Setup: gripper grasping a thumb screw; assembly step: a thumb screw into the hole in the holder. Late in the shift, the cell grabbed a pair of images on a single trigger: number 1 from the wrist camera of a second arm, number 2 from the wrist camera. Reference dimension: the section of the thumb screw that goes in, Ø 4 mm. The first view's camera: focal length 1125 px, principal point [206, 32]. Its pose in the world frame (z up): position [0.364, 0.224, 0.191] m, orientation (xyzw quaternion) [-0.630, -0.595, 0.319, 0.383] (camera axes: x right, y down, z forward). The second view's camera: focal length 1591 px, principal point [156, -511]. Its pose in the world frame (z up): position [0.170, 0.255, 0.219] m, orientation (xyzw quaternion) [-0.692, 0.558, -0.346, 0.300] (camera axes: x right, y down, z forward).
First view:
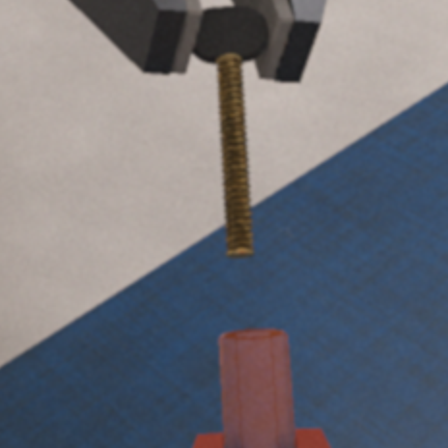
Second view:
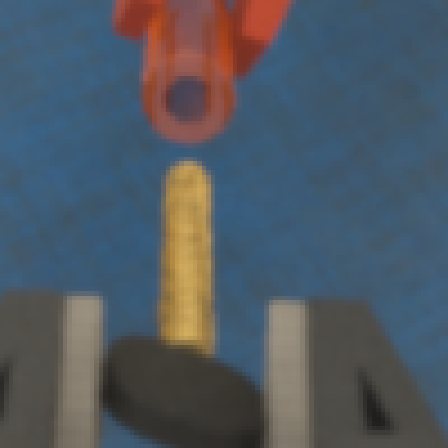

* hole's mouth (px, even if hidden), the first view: [253, 334]
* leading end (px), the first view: [240, 255]
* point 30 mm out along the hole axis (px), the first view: [240, 115]
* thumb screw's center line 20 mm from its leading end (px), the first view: [232, 116]
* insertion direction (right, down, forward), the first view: [0.04, 0.91, -0.41]
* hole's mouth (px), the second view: [188, 99]
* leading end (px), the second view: [187, 183]
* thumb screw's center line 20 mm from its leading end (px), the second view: [186, 299]
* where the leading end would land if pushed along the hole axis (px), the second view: [188, 133]
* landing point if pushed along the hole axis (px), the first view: [245, 338]

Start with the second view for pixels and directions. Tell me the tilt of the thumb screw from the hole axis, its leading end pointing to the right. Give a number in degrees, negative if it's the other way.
0

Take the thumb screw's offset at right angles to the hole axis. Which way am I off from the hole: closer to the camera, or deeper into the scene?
Deeper into the scene.

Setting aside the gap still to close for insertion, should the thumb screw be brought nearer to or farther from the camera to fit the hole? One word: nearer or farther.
nearer

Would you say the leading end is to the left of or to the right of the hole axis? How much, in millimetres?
0 mm
